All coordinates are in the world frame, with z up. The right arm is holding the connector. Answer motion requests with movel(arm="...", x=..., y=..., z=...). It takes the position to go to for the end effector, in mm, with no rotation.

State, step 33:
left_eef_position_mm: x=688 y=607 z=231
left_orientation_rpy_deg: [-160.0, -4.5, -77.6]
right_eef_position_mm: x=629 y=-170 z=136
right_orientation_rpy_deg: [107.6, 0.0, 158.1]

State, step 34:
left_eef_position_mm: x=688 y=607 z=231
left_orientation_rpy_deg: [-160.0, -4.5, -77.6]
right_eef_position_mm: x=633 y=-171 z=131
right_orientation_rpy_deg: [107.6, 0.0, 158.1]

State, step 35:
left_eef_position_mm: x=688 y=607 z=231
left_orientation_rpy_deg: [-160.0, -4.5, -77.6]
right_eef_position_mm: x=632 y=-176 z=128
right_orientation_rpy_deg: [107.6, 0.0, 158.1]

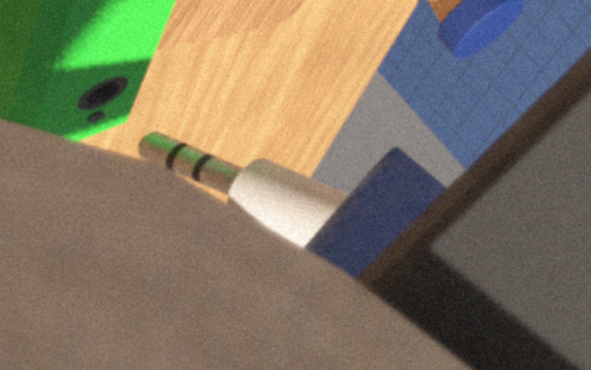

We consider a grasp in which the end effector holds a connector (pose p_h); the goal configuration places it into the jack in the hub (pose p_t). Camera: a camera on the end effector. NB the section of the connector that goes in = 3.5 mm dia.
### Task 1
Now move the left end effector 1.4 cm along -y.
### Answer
movel(arm="left", x=688, y=593, z=231)
